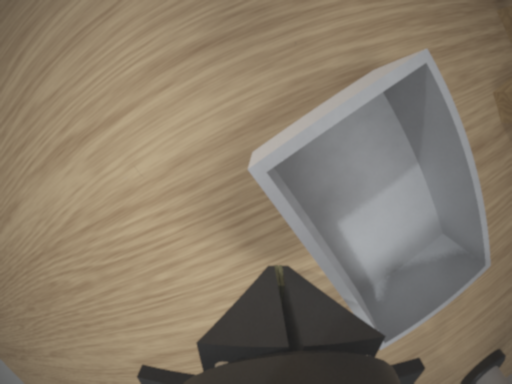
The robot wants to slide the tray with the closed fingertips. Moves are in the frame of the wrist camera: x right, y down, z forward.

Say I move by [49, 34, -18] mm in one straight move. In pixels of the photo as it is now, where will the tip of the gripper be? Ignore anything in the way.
[372, 339]

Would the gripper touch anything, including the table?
Yes

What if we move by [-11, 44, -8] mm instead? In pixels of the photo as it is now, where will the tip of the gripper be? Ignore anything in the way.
[254, 355]

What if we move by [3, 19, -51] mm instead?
[297, 372]

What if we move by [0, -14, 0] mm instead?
[277, 250]

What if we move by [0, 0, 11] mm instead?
[275, 269]

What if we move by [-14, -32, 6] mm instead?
[248, 212]
